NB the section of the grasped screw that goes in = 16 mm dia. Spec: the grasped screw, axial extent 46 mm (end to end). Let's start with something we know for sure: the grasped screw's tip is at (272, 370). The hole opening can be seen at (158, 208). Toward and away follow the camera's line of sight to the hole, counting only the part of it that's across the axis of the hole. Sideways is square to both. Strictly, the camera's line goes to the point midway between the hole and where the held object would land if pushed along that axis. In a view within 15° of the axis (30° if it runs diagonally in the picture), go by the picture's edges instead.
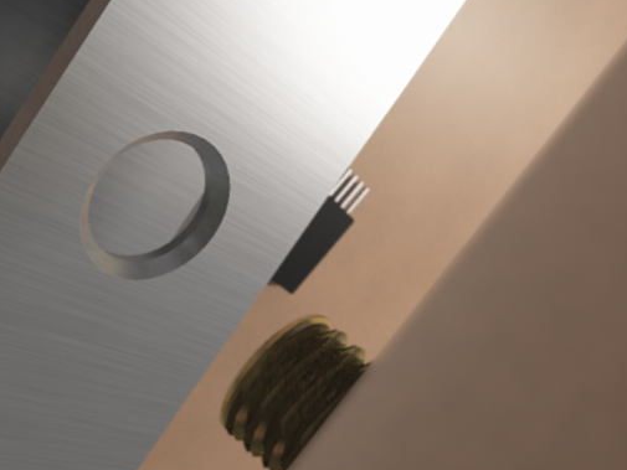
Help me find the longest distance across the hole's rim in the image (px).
137

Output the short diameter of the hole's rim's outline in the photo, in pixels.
106

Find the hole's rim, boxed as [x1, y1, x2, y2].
[94, 145, 217, 267]

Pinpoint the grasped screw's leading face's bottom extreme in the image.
(224, 422)

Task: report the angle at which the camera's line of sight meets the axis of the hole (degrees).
42

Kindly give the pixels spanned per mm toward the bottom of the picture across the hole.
8.3

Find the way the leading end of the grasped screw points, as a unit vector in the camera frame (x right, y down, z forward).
[-0.74, -0.62, 0.27]

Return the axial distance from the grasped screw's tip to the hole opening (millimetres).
29.3

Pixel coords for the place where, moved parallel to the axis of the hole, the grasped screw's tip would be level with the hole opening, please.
(133, 233)

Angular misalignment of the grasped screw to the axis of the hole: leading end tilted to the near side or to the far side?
near side
